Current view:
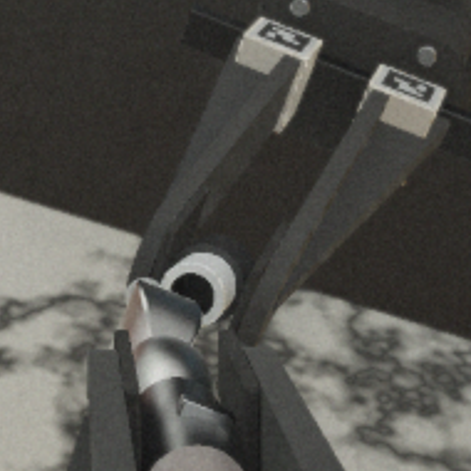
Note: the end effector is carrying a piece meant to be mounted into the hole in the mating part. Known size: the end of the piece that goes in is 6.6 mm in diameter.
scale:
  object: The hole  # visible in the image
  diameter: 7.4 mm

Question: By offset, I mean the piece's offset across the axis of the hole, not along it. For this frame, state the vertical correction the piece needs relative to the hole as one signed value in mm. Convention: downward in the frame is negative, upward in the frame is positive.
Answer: -1 mm
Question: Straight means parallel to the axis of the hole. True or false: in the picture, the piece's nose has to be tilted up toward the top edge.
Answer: False
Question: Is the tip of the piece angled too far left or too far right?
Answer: Too far left
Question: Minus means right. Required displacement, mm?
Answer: -7 mm
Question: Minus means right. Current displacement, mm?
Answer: 7 mm
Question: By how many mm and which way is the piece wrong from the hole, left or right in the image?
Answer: 7 mm left
